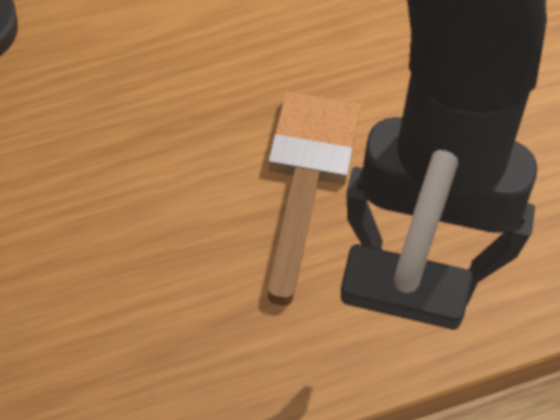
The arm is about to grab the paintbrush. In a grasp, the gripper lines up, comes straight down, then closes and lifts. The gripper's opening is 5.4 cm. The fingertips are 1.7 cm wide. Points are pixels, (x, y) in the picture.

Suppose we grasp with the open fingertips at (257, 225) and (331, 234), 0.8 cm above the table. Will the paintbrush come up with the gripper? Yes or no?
Yes
